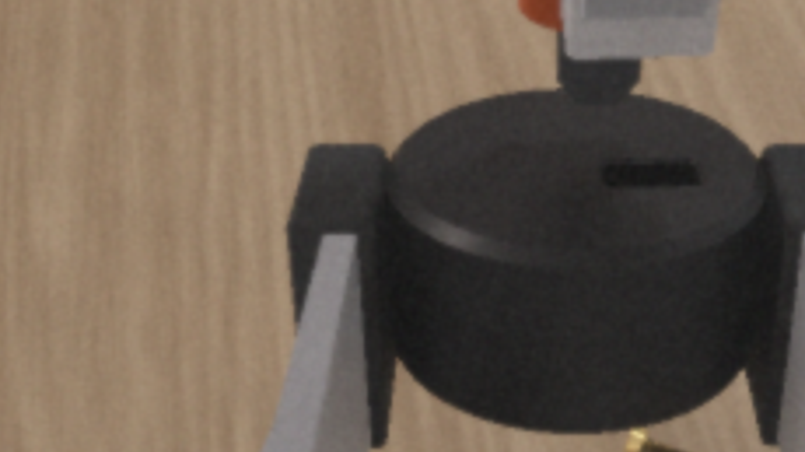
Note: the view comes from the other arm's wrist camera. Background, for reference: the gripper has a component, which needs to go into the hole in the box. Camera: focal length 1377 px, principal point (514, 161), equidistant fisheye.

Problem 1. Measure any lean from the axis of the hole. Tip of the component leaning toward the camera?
No

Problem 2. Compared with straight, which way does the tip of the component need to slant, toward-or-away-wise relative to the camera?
Toward the camera

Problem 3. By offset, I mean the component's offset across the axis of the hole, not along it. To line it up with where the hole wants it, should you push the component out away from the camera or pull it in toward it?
Pull in

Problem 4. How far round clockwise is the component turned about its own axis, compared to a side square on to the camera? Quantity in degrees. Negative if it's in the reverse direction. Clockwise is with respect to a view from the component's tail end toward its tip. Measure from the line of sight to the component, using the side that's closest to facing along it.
-3.6

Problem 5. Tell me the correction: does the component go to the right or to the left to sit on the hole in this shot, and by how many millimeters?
To the right, 6 millimeters

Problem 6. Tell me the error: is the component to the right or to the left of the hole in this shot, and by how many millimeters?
To the left, 6 millimeters

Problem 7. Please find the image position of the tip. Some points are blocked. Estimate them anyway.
(596, 97)

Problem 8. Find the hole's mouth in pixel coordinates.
(651, 171)

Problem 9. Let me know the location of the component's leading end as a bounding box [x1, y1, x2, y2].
[575, 89, 617, 104]

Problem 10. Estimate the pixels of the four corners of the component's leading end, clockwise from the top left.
(575, 89), (616, 89), (617, 104), (576, 104)

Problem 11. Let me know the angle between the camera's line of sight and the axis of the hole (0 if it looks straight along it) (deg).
63.3 degrees

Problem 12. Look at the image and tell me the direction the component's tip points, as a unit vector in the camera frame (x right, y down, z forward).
[0.01, 0.67, 0.74]

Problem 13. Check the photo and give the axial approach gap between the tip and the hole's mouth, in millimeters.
5 mm

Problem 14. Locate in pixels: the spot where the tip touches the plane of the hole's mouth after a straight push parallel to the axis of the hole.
(595, 140)
